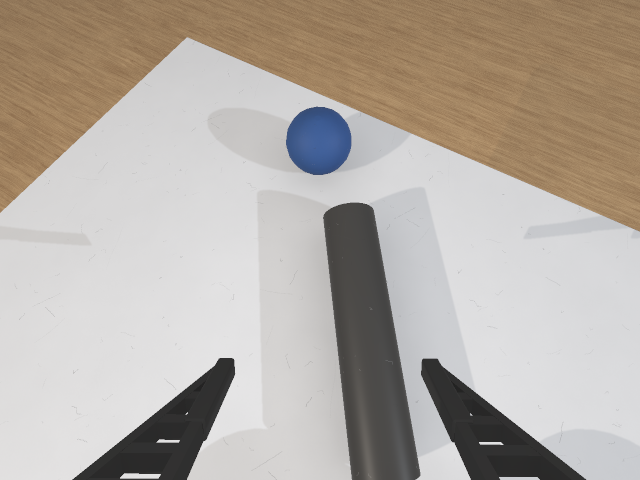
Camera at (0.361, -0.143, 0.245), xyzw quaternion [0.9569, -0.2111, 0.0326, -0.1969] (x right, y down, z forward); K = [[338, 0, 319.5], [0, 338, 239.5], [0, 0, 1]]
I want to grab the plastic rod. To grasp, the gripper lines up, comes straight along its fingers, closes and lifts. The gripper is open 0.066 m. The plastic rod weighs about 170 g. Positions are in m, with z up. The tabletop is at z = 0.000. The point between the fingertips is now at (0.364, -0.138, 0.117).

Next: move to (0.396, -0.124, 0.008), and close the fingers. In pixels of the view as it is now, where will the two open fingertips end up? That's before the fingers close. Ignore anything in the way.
(313, 332) and (410, 332)

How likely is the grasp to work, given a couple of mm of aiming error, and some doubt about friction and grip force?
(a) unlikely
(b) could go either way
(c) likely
c
